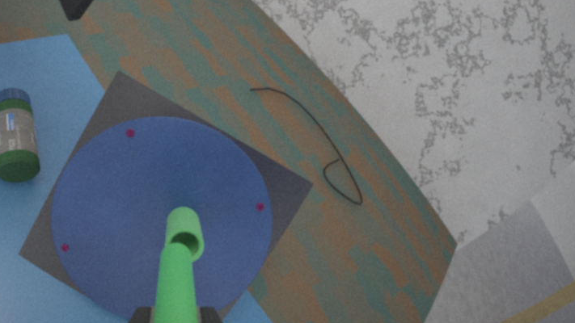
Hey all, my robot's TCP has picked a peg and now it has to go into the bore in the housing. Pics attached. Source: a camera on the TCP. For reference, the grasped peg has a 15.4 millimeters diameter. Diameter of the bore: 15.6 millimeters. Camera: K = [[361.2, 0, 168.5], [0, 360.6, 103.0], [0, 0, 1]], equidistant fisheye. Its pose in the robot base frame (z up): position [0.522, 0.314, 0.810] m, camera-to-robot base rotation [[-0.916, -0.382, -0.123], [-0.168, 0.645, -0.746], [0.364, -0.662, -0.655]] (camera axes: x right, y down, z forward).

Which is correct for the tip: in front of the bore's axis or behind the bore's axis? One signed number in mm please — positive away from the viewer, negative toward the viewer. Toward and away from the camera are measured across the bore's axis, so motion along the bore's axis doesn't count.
+2
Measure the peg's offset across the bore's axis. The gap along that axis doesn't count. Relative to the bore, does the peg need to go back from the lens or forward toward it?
Forward toward the lens, 2 mm.
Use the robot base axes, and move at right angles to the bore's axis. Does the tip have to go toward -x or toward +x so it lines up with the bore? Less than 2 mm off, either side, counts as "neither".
-x
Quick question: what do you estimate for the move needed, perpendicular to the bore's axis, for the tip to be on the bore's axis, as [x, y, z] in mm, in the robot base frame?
[-3.5, -2.0, 3.0]
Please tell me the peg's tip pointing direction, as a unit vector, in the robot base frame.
[-0.15, -0.73, -0.66]
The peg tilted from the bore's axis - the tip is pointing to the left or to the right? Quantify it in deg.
0 degrees
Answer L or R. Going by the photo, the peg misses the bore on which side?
L
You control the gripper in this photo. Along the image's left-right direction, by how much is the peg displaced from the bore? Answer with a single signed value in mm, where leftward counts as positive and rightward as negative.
+5 mm
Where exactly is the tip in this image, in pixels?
(175, 256)
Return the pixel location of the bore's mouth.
(184, 246)
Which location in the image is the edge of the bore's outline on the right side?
(199, 245)
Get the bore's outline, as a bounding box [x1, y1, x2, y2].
[169, 232, 199, 259]
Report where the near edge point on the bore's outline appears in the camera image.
(184, 232)
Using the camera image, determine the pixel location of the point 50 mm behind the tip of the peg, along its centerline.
(175, 305)
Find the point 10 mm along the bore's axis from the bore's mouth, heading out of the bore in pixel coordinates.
(184, 253)
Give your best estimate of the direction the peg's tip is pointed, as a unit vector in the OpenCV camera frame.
[0.02, 0.02, 1.00]
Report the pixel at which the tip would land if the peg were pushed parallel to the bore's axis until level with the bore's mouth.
(175, 249)
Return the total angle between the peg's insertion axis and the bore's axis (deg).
0 degrees
